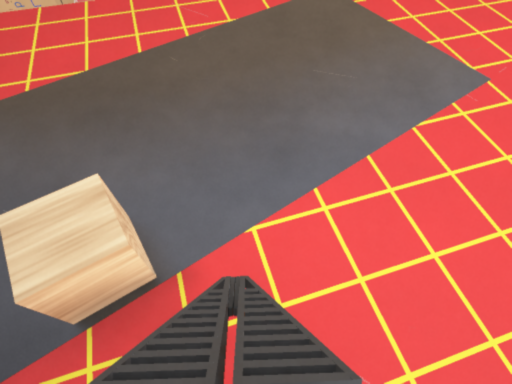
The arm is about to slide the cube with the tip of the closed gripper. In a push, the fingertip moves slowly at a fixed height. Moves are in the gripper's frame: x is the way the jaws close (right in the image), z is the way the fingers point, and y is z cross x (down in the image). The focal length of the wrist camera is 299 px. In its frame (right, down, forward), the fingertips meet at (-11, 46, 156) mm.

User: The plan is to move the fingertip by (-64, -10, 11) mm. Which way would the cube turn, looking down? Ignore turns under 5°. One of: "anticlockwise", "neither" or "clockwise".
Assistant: neither

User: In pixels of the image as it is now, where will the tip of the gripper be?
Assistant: (117, 256)

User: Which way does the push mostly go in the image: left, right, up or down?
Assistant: left
